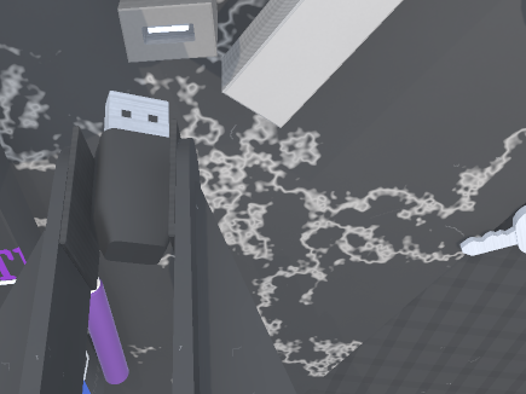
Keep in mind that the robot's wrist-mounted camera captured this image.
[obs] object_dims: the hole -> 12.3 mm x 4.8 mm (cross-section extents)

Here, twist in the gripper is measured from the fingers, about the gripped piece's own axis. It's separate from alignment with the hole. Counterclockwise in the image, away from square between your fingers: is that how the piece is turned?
No
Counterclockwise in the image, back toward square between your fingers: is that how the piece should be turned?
Yes
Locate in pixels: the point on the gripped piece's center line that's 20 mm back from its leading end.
(136, 181)
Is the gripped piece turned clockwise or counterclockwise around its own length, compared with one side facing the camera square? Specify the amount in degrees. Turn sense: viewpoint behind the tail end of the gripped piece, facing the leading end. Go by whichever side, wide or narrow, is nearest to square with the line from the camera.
13.2° clockwise
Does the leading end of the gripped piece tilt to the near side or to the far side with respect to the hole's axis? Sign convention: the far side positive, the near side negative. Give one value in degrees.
-12.2
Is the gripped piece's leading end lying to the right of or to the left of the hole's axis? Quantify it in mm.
4.4 mm left
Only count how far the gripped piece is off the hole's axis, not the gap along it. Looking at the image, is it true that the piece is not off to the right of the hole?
Yes
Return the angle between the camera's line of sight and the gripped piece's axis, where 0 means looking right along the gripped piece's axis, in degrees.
46.9
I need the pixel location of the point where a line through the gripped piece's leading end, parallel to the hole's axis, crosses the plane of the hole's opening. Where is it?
(149, 35)
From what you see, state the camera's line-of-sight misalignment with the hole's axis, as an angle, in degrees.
28.3
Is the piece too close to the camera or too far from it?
Too far
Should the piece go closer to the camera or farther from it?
Closer
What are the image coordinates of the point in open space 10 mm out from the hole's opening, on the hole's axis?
(165, 55)
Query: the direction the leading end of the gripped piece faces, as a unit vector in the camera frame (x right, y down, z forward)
[-0.09, -0.79, 0.61]
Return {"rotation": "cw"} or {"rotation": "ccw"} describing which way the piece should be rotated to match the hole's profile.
{"rotation": "ccw"}
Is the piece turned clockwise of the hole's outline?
Yes.
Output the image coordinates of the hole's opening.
(168, 34)
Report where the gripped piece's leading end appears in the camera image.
(137, 102)
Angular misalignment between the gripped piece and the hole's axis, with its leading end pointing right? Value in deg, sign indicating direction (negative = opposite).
-6.6
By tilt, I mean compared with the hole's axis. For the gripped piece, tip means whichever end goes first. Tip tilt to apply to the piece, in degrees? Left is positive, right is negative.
-6.6°
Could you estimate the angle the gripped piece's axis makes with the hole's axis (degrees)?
13.8
